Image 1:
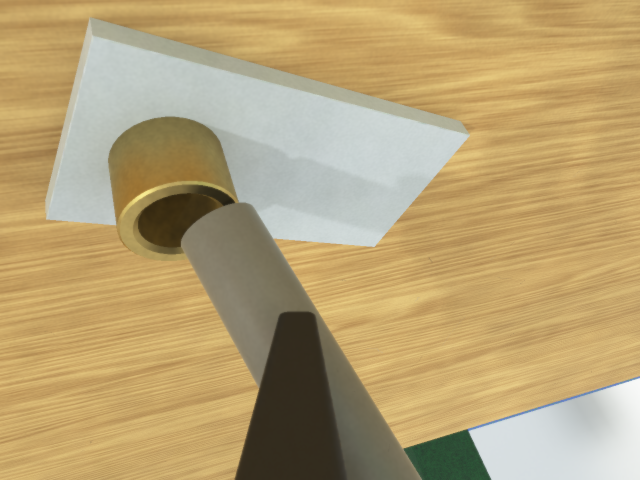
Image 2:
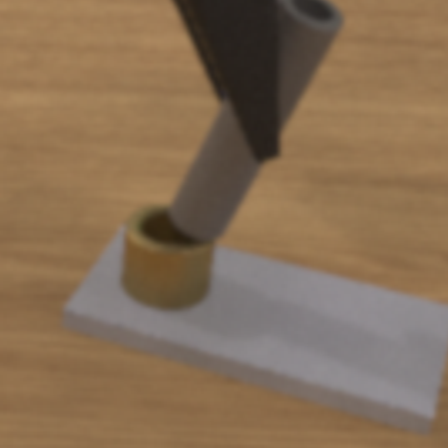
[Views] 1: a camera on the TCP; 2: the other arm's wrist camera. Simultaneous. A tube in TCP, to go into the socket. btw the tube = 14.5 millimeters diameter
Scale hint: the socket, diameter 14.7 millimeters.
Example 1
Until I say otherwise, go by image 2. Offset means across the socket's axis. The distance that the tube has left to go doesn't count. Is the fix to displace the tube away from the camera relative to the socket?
No
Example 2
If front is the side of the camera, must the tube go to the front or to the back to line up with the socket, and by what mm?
To the front, 1 mm.
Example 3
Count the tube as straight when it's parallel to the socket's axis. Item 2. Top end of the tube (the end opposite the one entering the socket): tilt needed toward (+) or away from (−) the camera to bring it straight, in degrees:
-8°
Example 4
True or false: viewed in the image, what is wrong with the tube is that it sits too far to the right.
True
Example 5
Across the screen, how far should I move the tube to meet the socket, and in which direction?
6 mm to the left
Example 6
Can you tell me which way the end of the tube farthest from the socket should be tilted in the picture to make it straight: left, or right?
Left
